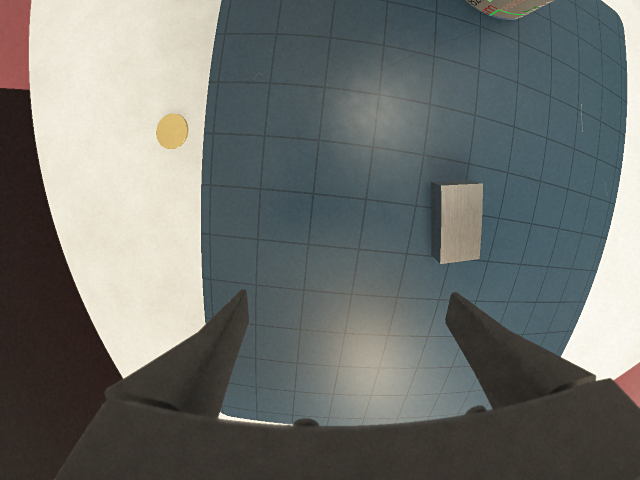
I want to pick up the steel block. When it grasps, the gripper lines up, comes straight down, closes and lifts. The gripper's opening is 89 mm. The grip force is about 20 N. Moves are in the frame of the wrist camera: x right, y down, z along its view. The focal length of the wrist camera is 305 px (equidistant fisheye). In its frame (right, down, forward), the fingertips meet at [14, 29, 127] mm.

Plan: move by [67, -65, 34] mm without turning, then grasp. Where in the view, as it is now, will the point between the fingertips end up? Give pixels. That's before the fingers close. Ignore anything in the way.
[459, 177]

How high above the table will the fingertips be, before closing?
7 mm

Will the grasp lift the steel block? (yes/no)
yes
